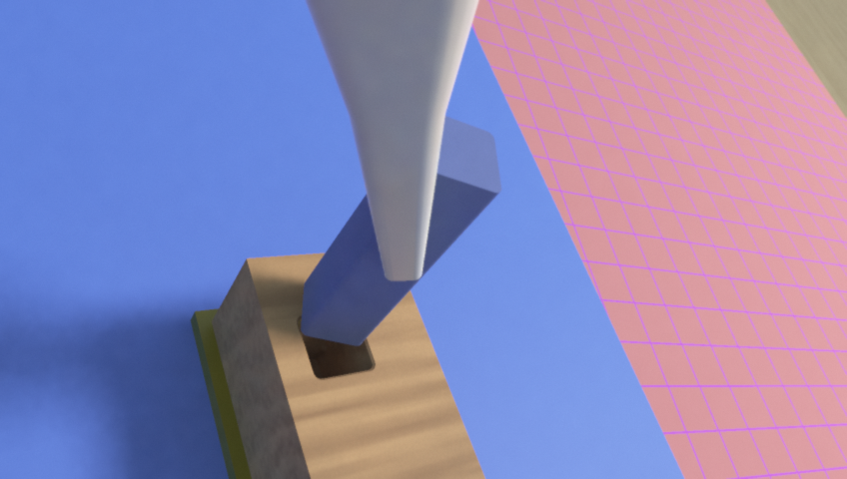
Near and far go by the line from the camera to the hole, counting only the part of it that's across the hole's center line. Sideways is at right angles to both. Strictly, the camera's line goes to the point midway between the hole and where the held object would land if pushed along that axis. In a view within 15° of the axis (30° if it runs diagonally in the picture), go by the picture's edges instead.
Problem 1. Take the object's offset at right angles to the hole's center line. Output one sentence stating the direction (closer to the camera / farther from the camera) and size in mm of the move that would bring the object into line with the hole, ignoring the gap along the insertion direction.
Move it 6.3 mm closer to the camera.

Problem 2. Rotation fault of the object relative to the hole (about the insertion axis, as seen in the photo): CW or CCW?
CW

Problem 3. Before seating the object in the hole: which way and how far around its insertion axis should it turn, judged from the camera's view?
counterclockwise 21°

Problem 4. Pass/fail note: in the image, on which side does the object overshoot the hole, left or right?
Left
